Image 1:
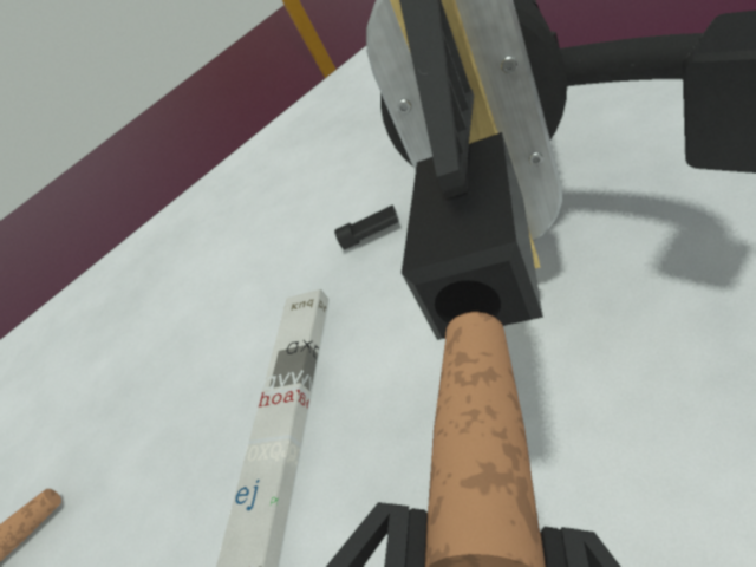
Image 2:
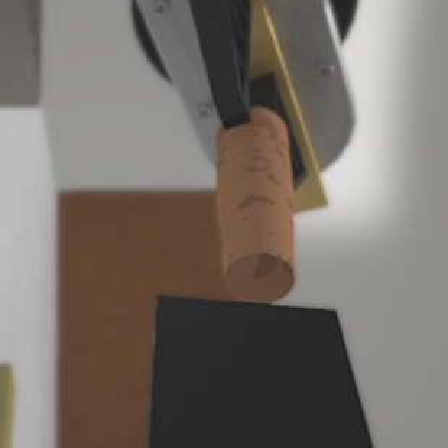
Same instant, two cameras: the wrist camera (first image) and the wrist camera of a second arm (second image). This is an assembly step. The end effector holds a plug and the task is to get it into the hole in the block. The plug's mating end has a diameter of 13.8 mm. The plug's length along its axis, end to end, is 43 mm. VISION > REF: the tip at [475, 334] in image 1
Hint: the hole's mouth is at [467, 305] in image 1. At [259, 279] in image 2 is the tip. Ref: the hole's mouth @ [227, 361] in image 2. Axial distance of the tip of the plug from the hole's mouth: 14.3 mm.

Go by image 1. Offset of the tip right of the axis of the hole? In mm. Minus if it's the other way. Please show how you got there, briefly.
Tip at [475, 334], hole at [467, 305]
Gap along the axis ≈ 14.3 mm
Pushed straight in, it lands at [473, 284]
Its miss has a component of 6.9 px right
Scale that way ≈ 4.81 px/mm
Offset = 6.9 / 4.81 = 1.4 mm
=> 1.4
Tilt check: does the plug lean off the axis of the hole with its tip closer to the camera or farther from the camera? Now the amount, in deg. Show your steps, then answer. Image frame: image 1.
If it were straight, the plug would be seen about 46° from end-on
It's seen about 43° from end-on
Its rear end leans 46 - 43 = 3° closer to the camera, so its tip points farther from the camera
=> 3° farther
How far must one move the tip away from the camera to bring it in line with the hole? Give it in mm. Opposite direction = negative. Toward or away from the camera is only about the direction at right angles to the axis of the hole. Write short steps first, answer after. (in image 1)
Image 1: tip at [475, 334], hole at [467, 305]
Image 2: tip at [259, 279], hole at [227, 361]
Let g be the gap along the axis, d the offset away from image 1's camera, and s the offset to the right in image 1
s ≈ 1.4 mm
In image 1 it looks 5.4 mm out along the axis: 0.68 g + 0.73 d - 0.01 s = 5.4
In image 2 it looks 5.6 mm across the axis (right is positive): -0.99 d - 0.13 s = 5.6
Solving: g = 14.2 mm, d = -5.8 mm
=> 5.8
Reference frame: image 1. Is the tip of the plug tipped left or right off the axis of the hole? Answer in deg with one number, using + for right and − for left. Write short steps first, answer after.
Tip at [475, 334]
30 mm back along its center line: [480, 480]
If it were straight, that would be at [478, 487]
The difference has a component of 1.4 px right
At about 7.21 px/mm, that's 1.4 / 7.21 = 0.2 mm
Its rear end leans asin(0.2 / 30) = 0° that way
=> 0
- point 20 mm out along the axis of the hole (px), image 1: [468, 378]
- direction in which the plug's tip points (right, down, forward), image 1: [0.12, -0.61, 0.78]
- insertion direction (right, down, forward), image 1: [0.12, -0.65, 0.75]
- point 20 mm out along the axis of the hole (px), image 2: [221, 268]
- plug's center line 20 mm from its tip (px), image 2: [254, 204]
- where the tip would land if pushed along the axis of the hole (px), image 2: [269, 349]
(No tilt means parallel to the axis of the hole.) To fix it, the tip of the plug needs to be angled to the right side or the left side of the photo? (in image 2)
It needs to be angled to the right side.
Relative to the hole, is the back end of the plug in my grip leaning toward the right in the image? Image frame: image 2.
Yes
